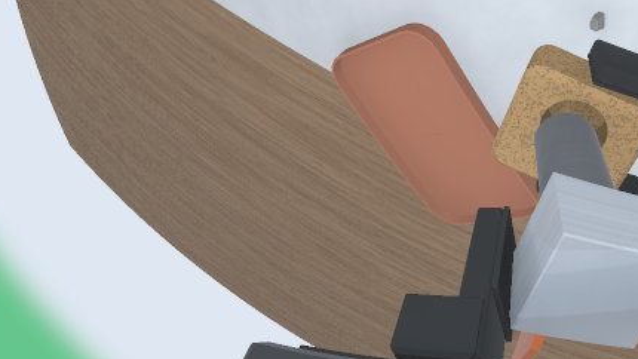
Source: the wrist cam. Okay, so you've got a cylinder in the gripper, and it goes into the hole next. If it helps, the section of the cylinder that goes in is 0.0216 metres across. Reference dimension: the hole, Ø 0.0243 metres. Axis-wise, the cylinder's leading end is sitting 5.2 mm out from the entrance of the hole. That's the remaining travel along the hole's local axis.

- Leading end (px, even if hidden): (564, 138)
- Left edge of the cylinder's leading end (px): (538, 135)
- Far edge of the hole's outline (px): (567, 156)
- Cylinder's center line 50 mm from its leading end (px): (585, 229)

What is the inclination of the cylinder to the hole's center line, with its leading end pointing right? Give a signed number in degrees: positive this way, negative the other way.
-13

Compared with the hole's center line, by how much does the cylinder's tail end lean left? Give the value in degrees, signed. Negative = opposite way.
-13

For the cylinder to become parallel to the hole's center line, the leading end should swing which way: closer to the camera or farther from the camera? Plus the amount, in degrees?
Closer, 6°
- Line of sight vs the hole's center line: 32°
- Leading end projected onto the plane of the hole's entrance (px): (566, 130)
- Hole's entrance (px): (573, 129)

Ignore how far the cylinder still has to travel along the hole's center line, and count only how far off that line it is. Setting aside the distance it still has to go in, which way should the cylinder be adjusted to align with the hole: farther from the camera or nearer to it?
Nearer

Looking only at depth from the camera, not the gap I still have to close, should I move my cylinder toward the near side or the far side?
Toward the near side.
